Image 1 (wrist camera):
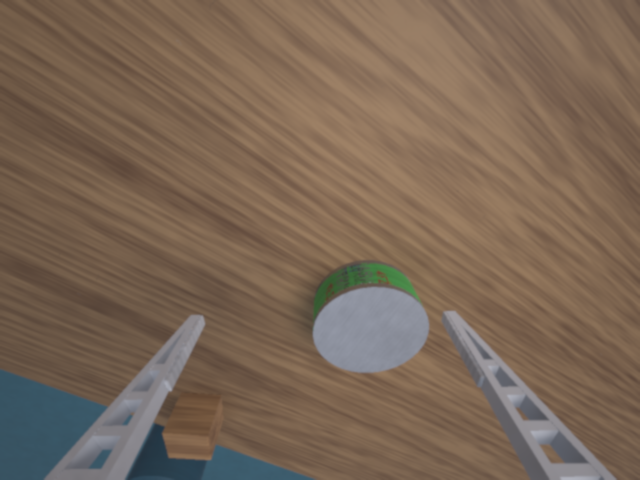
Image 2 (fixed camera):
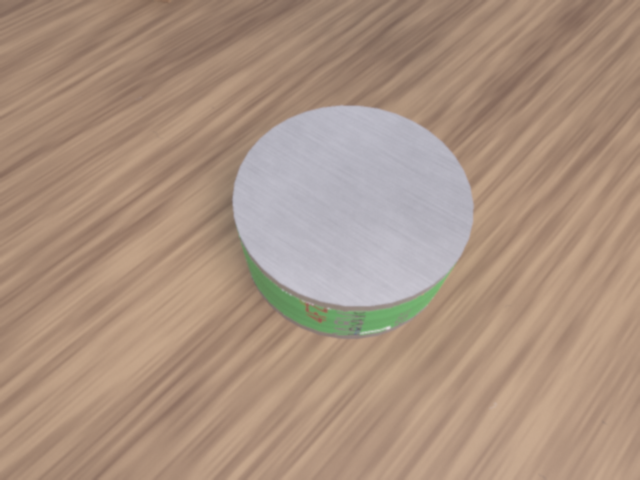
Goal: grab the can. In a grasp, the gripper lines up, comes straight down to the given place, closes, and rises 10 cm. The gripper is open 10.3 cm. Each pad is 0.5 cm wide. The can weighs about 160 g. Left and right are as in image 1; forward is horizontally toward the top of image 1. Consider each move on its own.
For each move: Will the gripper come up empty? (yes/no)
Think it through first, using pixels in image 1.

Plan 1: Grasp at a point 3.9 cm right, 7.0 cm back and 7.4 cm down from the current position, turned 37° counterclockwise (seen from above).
Open fingertips: (319, 347) and (429, 285)
Their height above the table: 2.0 cm
Way in: clear.
The fingers overlap it by 1.5 cm from their tips.
Width at the pads: 8.4 cm
Once gripped, the pads press on it head-on.
Weight: about 160 g
Center of mass: (366, 317), 0.1 cm horizontally from the middle of where it's gripped
The pads can hold that.
Answer: no

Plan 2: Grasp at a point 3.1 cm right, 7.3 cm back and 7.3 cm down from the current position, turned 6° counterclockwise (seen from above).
Open fingertips: (296, 329) and (427, 316)
Their height above the table: 2.1 cm
Way in: clear.
The fingers overlap it by 1.4 cm from their tips.
Width at the pads: 8.3 cm
Once gripped, the pads press on it head-on.
Weight: about 160 g
Center of mass: (366, 317), 0.3 cm horizontally from the middle of where it's gripped
The pads can hold that.
Answer: no

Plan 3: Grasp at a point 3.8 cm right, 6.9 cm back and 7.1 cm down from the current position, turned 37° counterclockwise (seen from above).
Open fingertips: (317, 350) and (429, 288)
Their height above the table: 2.3 cm
Way in: clear.
The fingers overlap it by 1.2 cm from their tips.
Width at the pads: 8.3 cm
Once gripped, the pads press on it head-on.
Weight: about 160 g
Center of mass: (366, 317), 0.1 cm horizontally from the middle of where it's gripped
The pads can hold that.
Answer: no

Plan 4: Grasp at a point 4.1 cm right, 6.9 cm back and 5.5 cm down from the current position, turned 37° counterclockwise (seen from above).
Open fingertips: (322, 367) and (443, 302)
Their height above the table: 3.9 cm
Way in: clear.
Between the pads: nothing. They close 0.4 cm short of it.
Answer: yes

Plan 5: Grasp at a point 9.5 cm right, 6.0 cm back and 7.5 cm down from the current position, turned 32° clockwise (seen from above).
Open fingertips: (391, 279) and (491, 333)
Their height above the table: 1.9 cm
Way in: a finger hits the can at (393, 294).
Answer: yes

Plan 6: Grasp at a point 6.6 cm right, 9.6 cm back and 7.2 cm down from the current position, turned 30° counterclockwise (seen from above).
Open fingertips: (346, 367) and (462, 320)
Their height above the table: 2.2 cm
Way in: clear.
The fingers overlap it by 1.3 cm from their tips.
They only catch its edge, so the first finger pushes it aside.
Answer: yes

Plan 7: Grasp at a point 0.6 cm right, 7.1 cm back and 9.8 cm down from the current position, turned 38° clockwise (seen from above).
Open fingertips: (278, 270) and (372, 327)
Their height above the table: -0.4 cm
Way in: a finger hits the can at (384, 362).
Answer: yes

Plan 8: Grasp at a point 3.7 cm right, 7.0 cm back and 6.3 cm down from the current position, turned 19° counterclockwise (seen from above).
Open fingertips: (306, 347) and (439, 311)
Their height above the table: 3.1 cm
Way in: clear.
The fingers overlap it by 0.4 cm from their tips.
Width at the pads: 8.4 cm
Once gripped, the pads press on it head-on.
Weight: about 160 g
Center of mass: (366, 317), 0.1 cm horizontally from the middle of where it's gripped
The pads can hold that.
Answer: no
